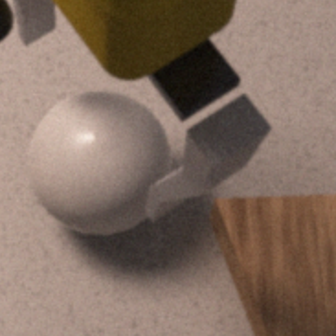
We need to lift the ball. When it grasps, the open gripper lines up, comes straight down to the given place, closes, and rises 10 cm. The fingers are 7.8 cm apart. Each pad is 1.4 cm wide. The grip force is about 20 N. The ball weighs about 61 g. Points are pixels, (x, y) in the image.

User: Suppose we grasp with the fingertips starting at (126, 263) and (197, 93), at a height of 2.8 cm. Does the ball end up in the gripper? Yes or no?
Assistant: No
